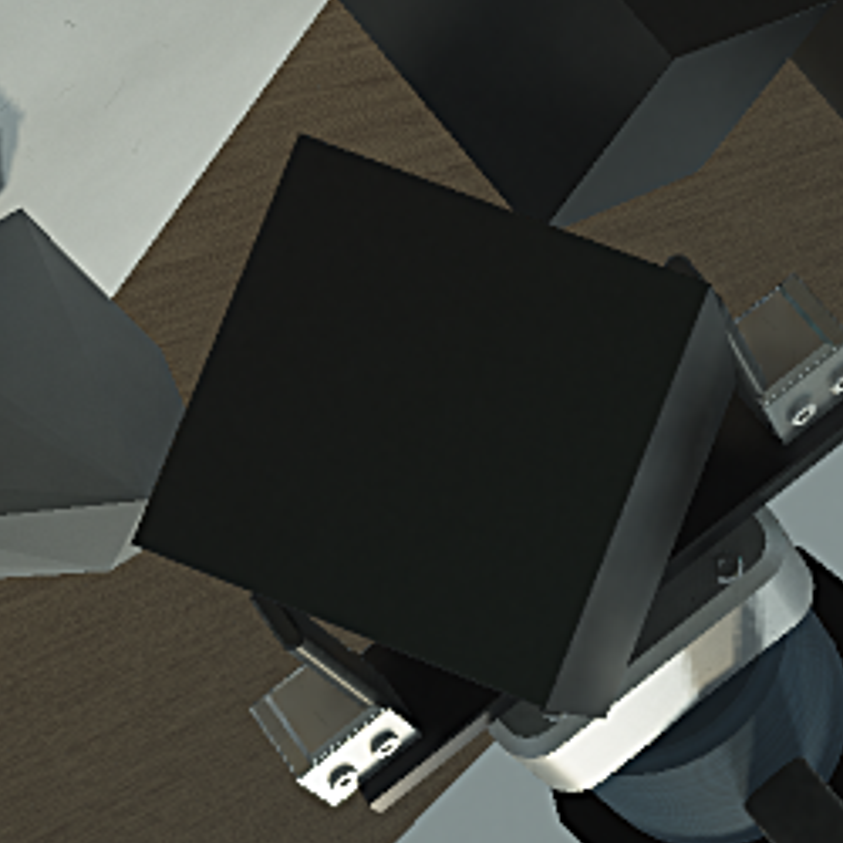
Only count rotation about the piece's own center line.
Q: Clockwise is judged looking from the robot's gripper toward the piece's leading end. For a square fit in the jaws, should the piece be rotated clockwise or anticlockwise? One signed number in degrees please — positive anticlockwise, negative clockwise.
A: 30
